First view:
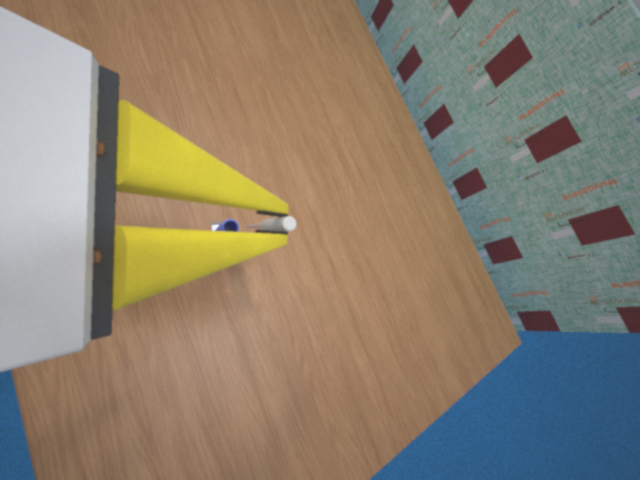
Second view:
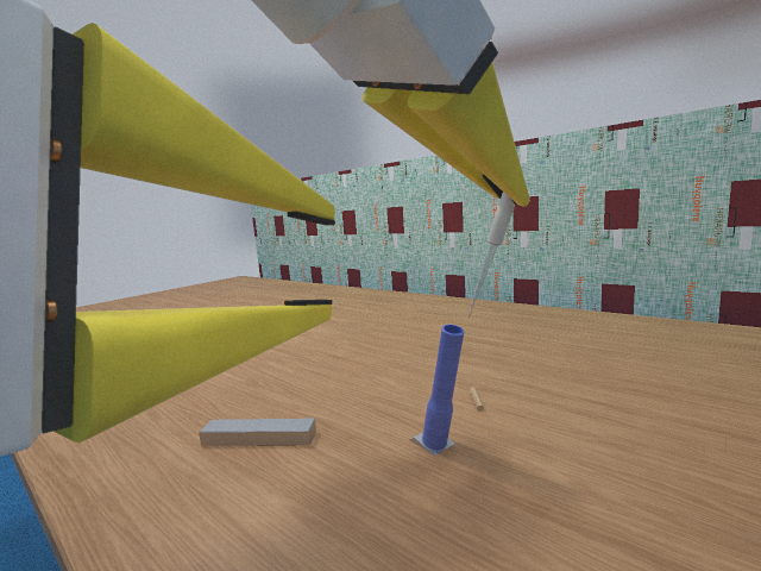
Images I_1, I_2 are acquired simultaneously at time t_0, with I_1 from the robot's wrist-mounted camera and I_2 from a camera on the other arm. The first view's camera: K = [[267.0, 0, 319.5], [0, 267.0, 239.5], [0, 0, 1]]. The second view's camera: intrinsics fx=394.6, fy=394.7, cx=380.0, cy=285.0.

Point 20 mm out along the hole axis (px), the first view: [233, 225]
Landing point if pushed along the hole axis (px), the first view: [244, 227]
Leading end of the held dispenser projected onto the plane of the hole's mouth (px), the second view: [466, 325]
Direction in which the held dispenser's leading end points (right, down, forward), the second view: [-0.22, 0.91, 0.35]
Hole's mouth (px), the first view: [230, 227]
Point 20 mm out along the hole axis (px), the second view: [457, 302]
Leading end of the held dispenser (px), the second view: [468, 317]
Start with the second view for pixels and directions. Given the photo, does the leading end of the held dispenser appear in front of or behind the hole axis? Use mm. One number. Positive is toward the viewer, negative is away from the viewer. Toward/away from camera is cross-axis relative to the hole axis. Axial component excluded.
-9.5
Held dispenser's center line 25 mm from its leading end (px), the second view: [479, 284]
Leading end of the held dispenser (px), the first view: [245, 226]
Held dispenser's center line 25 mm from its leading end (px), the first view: [254, 226]
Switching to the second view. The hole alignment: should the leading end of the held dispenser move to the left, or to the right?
Left
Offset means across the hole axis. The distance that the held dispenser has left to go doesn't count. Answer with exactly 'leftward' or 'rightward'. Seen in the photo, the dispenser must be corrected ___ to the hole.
leftward
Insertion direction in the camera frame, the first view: [-0.41, 0.04, 0.91]
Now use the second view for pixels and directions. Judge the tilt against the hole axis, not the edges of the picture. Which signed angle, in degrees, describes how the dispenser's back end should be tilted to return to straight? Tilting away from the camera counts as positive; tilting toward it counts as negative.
-3°
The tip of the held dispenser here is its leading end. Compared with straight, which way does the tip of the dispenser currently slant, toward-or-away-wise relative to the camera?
Toward the camera
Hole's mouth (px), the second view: [453, 329]
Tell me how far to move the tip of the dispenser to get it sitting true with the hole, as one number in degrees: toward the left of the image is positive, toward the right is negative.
-8°
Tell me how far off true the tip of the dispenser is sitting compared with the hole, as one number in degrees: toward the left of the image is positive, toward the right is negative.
8°
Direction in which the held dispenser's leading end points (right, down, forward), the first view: [-0.53, -0.02, 0.85]
